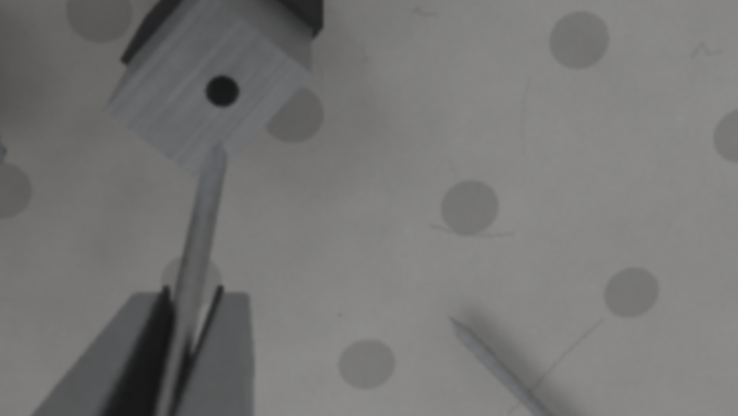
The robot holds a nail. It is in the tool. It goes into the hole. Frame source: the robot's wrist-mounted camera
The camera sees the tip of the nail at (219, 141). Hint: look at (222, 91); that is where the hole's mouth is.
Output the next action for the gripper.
Swing the nail's tail end 7° towards the camera, pivoting on its tip. Shift the nail 1.2 mm left and 3.2 mm towards the camera. Then guide it straight in.
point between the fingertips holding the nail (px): (197, 320)
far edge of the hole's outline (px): (218, 106)
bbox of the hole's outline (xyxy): [205, 75, 239, 107]
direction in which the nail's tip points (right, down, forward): [-0.10, -0.39, 0.91]
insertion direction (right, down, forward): [-0.12, -0.28, 0.95]
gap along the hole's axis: 10.3 mm
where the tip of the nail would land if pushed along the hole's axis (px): (225, 114)
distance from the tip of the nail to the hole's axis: 3.4 mm
